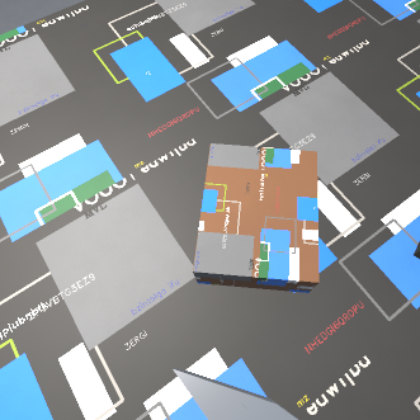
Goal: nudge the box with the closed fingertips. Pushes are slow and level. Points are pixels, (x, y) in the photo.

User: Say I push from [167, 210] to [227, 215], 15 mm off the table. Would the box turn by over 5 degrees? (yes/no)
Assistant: no
